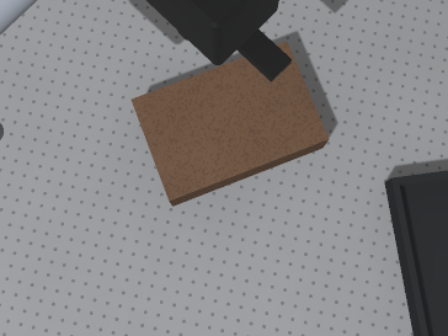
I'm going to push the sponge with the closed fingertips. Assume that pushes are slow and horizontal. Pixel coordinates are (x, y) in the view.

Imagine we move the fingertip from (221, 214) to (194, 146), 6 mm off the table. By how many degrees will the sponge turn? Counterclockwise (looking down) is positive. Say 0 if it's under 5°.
-28
